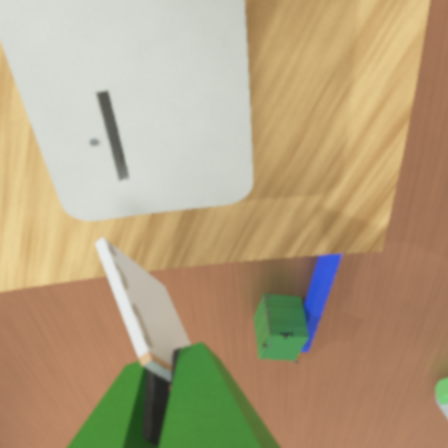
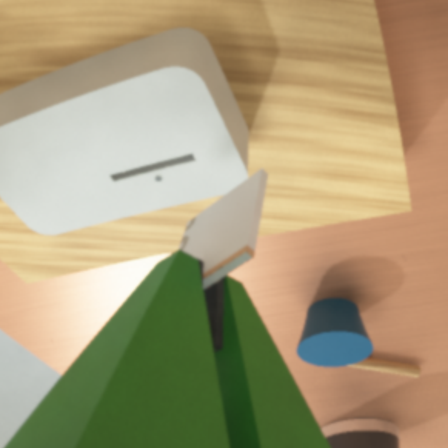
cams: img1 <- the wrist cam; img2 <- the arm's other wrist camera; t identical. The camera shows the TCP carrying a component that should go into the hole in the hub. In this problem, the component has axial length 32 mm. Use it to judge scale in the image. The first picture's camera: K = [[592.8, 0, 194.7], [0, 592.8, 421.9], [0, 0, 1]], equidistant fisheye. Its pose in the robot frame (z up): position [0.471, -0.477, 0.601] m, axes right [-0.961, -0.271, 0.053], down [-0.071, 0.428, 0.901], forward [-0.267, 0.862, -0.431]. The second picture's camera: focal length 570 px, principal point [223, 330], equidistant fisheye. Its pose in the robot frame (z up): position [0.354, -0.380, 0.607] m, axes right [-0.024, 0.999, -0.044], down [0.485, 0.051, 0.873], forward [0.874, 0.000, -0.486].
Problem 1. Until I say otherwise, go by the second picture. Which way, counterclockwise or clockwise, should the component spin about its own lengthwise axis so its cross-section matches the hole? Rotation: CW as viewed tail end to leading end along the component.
clockwise
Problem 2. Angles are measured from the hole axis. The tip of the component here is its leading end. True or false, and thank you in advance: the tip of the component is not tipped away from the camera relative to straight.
False
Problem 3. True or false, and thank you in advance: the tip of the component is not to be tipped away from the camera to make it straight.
True
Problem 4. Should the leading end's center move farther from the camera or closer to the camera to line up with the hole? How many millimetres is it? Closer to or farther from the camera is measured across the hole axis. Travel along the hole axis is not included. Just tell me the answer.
10.1 mm farther
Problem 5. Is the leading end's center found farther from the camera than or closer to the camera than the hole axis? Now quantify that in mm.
10.1 mm closer
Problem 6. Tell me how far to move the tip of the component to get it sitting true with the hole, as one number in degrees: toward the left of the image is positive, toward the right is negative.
8°
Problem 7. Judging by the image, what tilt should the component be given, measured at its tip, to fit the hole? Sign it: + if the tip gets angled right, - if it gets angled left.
-8°
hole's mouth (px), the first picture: [114, 138]
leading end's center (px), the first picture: [131, 265]
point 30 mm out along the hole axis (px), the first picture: [108, 240]
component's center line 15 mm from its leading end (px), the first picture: [153, 315]
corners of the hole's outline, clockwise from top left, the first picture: [96, 93], [108, 90], [130, 180], [119, 181]
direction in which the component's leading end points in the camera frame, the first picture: [-0.35, -0.83, 0.43]
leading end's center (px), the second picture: [226, 198]
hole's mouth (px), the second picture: [151, 167]
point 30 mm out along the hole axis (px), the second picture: [136, 258]
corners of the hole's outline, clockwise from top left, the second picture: [109, 175], [192, 153], [195, 160], [114, 181]
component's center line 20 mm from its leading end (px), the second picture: [212, 248]
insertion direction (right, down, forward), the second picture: [0.04, -0.87, 0.49]
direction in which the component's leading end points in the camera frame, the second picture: [0.14, -0.69, 0.71]
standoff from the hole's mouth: 17.3 mm
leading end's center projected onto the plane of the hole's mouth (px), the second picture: [229, 148]
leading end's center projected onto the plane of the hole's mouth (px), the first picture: [132, 210]
